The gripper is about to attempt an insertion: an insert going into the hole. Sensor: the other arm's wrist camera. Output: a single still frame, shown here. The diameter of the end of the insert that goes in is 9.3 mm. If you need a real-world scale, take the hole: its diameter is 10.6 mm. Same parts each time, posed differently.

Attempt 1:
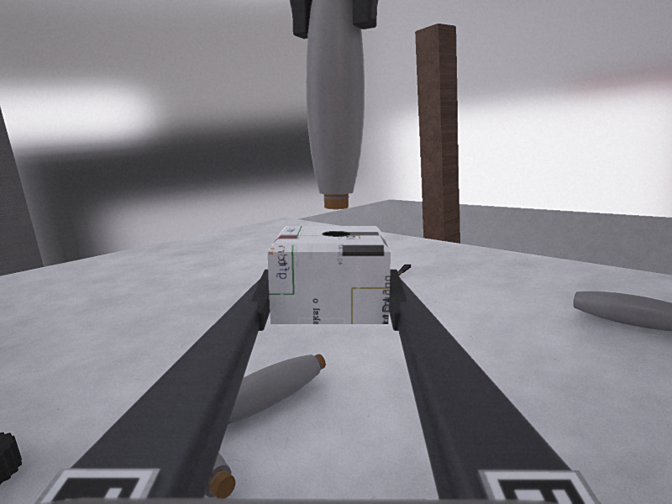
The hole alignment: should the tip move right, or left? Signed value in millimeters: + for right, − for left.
0
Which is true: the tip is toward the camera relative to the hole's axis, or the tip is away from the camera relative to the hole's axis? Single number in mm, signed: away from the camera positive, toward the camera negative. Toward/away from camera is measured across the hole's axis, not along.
0
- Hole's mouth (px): [336, 233]
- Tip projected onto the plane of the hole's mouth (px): [336, 233]

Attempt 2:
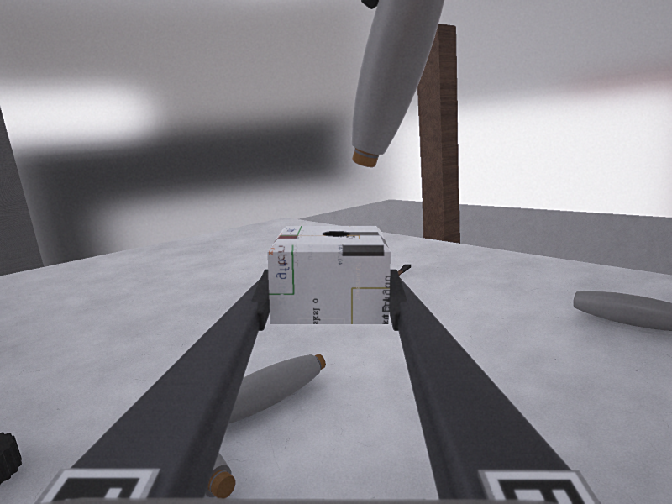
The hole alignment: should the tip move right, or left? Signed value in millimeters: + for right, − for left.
-10
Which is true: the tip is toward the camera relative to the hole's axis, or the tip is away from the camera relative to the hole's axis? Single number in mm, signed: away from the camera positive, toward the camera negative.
+2
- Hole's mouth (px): [336, 233]
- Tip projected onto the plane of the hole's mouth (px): [362, 232]

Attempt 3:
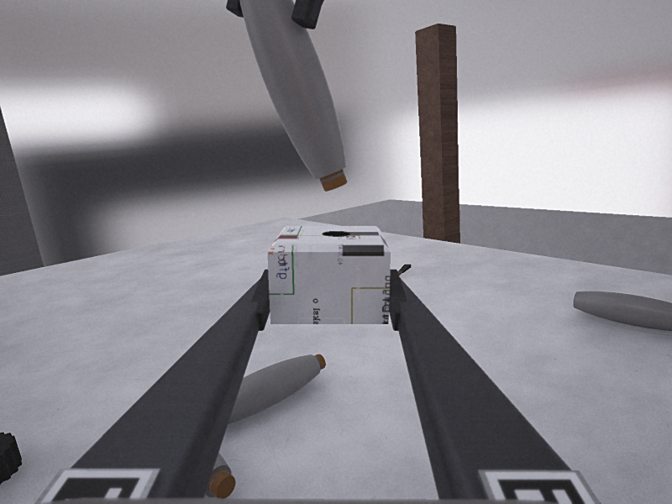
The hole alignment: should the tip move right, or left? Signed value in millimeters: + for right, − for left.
0
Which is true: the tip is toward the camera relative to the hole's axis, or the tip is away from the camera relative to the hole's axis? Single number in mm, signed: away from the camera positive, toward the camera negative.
0
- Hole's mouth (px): [336, 233]
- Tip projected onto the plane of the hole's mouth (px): [336, 233]

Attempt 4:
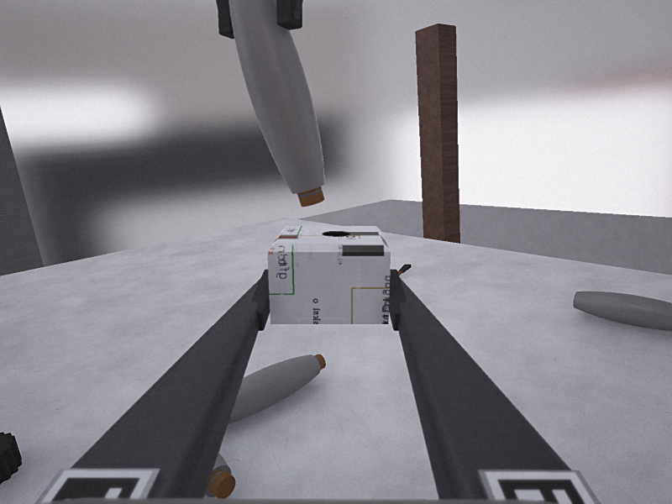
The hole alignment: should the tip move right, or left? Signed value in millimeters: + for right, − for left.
+9
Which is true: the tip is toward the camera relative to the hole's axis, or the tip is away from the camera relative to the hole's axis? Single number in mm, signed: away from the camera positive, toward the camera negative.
-1
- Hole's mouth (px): [336, 233]
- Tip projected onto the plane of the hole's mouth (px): [313, 234]

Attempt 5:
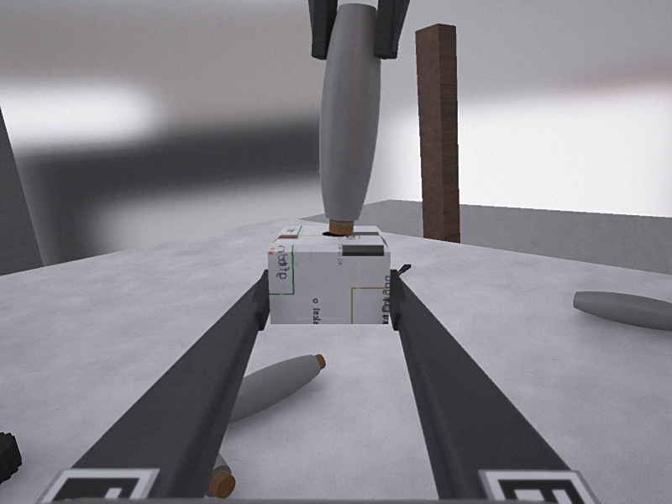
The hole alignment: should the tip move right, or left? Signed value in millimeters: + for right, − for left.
-2
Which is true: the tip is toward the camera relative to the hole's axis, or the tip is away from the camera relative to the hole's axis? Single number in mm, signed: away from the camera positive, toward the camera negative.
-2
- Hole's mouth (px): [336, 233]
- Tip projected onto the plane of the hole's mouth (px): [340, 234]

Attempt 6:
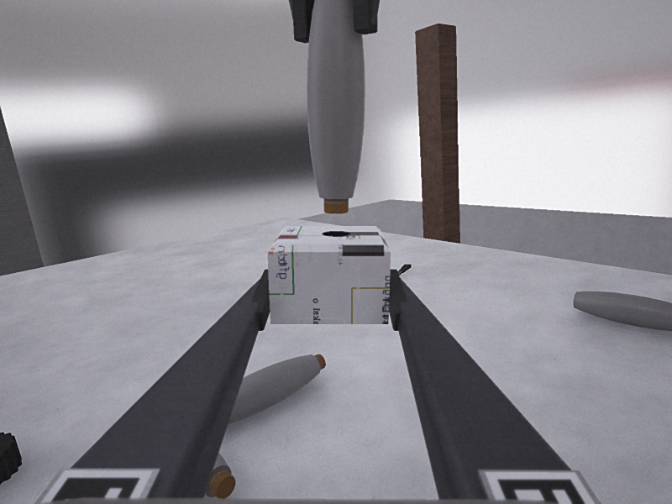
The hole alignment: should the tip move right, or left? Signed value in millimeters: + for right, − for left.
0
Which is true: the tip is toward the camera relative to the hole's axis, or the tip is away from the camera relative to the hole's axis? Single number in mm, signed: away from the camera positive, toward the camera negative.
0
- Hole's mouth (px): [336, 233]
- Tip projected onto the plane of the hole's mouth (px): [336, 233]

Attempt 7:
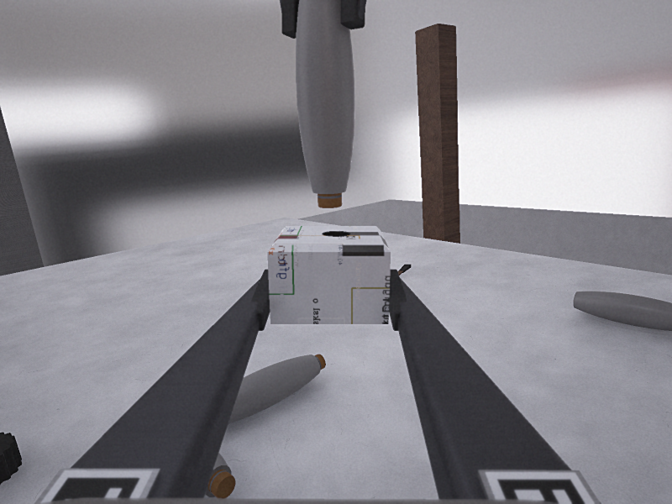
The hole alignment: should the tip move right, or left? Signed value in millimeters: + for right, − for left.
+2
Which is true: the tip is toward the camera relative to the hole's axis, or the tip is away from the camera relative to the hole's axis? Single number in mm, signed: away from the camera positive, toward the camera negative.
+2
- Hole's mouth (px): [336, 233]
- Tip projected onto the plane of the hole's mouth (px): [330, 232]

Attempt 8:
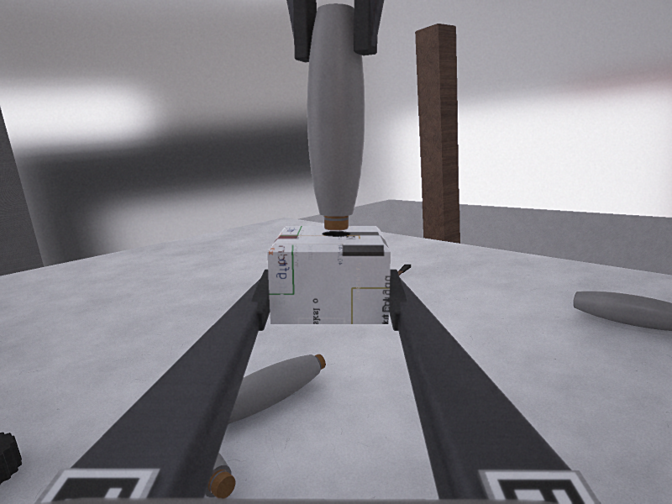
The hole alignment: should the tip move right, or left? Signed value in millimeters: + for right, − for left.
0
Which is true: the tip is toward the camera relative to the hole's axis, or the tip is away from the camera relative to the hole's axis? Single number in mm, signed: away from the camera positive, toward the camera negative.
0
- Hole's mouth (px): [336, 233]
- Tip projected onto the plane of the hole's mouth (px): [336, 233]
